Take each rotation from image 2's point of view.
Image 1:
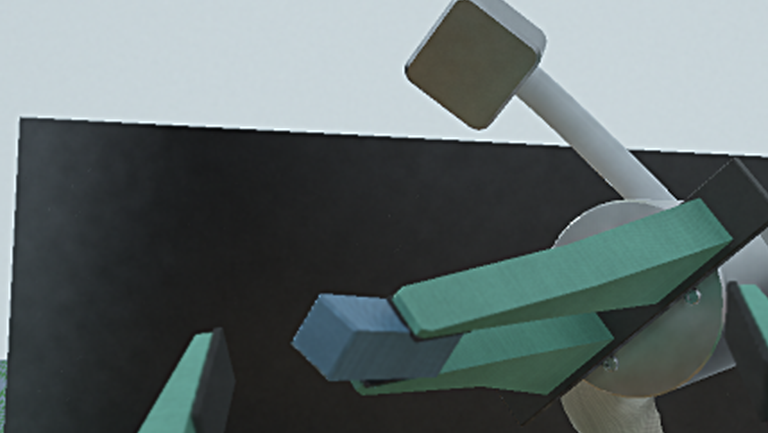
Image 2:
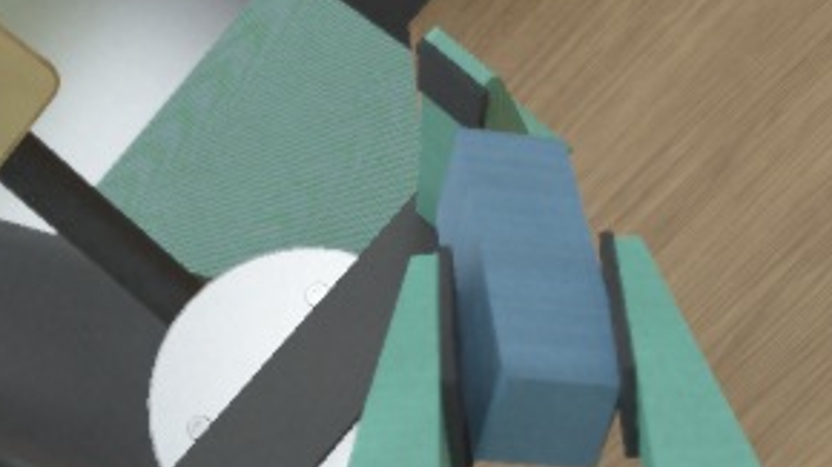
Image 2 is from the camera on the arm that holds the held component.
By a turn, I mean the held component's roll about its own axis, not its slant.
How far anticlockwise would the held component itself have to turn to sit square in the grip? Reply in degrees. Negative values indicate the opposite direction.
17
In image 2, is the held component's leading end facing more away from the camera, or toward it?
away
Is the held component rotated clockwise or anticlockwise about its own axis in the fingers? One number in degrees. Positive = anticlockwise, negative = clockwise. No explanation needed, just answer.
-17
